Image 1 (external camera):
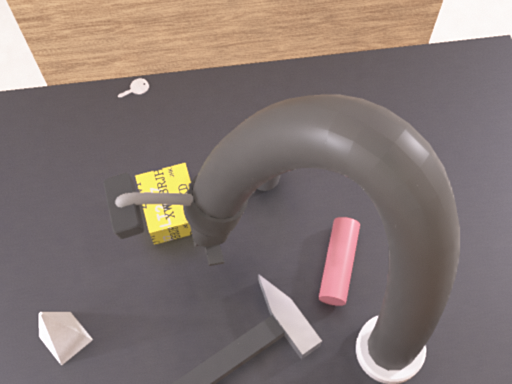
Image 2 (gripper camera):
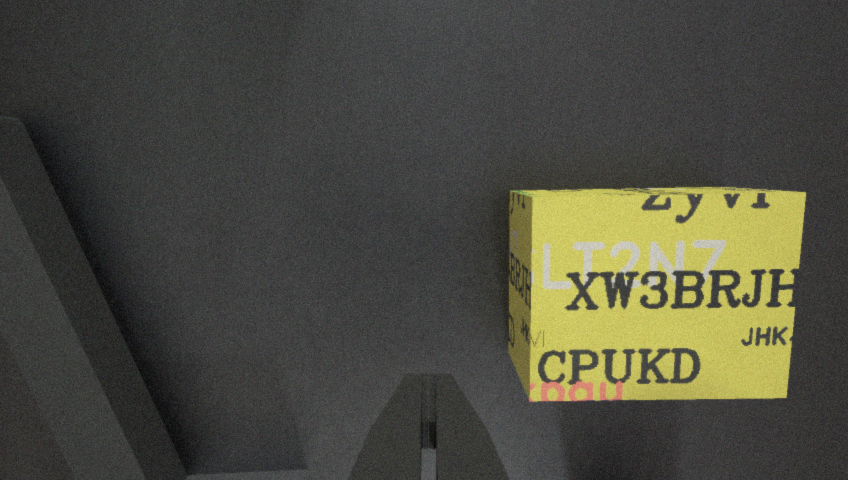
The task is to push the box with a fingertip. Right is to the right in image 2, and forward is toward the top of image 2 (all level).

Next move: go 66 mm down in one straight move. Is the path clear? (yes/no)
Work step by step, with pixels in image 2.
Path of the gripper's tip: (428, 385) to (428, 322)
Height above the table: 61 mm to -5 mm
After 60 mm, a finger hits the table at (425, 336).
Answer: no
